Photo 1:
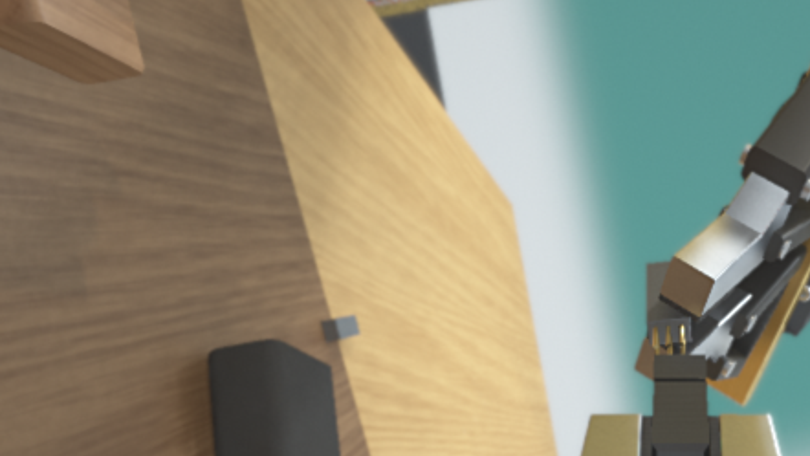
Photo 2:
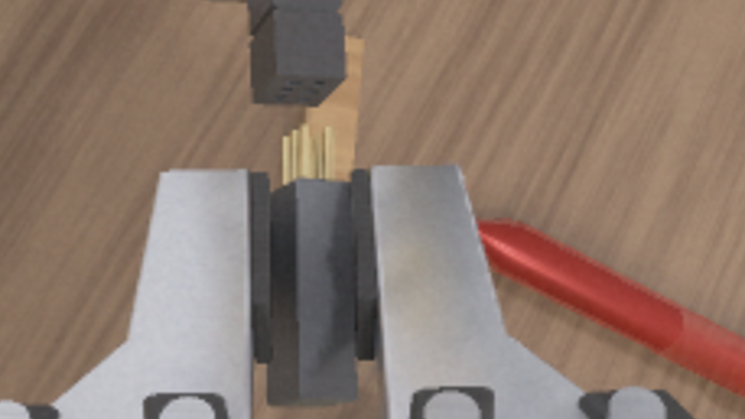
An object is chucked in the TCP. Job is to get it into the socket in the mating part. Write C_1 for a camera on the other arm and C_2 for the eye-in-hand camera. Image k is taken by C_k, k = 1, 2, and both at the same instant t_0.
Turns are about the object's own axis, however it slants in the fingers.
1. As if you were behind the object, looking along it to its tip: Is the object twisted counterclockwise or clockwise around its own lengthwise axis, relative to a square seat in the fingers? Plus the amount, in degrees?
clockwise, 23 degrees

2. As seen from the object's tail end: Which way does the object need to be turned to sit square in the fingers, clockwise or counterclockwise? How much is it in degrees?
counterclockwise, 23 degrees

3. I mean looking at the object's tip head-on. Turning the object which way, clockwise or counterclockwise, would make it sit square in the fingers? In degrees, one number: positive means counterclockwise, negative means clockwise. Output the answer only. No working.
-23

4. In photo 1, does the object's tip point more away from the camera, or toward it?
toward

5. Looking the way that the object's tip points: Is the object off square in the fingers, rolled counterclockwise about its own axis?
no
